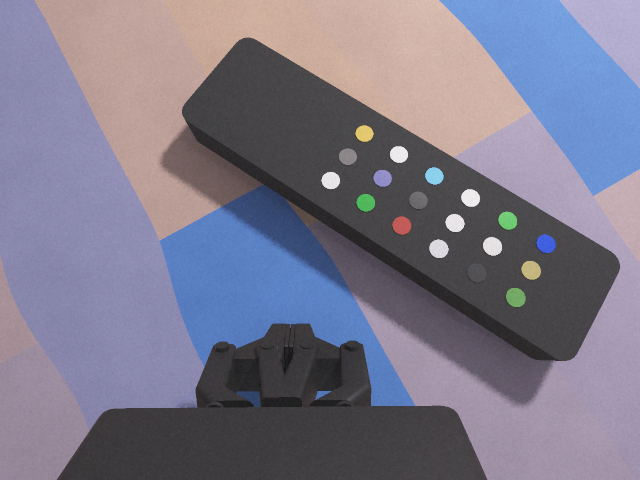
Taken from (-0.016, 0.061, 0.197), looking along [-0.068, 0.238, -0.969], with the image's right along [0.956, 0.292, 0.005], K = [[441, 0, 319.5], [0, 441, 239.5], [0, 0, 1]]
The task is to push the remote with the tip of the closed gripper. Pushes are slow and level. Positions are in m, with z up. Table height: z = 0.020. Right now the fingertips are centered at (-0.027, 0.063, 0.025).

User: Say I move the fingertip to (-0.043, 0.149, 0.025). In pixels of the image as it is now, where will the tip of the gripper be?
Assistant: (317, 131)

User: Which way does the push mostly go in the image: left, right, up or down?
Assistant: up

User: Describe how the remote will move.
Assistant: It slides, and turns clockwise by about 20° (seen from above).
